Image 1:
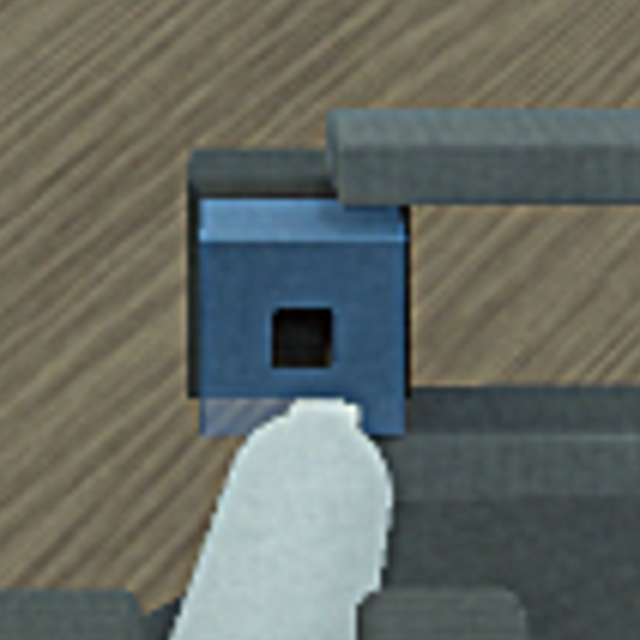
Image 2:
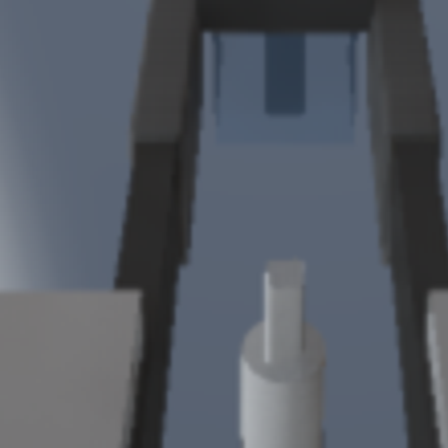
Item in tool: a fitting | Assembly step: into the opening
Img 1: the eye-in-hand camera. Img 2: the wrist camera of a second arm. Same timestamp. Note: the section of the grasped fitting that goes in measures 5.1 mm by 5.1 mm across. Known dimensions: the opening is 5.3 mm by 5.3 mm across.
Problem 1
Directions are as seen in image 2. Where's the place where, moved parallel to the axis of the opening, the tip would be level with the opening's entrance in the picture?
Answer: [285, 107]

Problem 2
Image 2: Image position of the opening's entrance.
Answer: [285, 102]

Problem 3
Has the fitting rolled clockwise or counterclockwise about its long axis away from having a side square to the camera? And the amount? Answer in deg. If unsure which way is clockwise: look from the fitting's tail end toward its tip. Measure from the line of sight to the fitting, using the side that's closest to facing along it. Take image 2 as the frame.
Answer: Hard to tell from this view: probably between 18° clockwise and 20° counterclockwise. A closer look or another angle would help.

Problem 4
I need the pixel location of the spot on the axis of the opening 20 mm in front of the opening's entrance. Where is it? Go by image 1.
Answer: [307, 402]

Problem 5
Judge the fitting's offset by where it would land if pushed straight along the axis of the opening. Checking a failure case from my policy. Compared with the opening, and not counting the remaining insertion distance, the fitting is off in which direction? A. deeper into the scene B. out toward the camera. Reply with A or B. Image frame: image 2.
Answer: B

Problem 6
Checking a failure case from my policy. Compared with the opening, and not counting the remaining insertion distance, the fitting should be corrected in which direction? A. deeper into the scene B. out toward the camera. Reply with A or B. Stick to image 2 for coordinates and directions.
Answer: A

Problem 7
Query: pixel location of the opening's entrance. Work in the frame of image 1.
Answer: [302, 338]

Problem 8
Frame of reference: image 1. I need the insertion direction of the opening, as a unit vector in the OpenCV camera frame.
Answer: [0.00, -0.15, 0.99]

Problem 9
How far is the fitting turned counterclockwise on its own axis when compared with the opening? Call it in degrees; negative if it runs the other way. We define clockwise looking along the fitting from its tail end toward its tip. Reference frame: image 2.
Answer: -3

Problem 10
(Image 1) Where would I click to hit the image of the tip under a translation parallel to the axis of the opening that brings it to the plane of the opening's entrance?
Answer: [316, 338]

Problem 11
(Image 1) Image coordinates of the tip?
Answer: [325, 434]

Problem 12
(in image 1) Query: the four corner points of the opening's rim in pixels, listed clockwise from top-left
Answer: [271, 307], [334, 307], [334, 369], [271, 369]

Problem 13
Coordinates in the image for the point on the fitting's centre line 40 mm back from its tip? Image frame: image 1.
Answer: [280, 611]

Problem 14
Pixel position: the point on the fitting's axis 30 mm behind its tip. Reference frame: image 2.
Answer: [283, 408]

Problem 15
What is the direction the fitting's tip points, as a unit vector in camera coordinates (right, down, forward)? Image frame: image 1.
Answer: [0.09, -0.14, 0.99]

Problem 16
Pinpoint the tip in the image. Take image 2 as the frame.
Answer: [285, 273]

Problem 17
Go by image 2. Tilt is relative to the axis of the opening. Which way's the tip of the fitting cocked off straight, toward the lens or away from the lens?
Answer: Toward

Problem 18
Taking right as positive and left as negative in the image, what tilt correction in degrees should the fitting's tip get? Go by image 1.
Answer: -5°
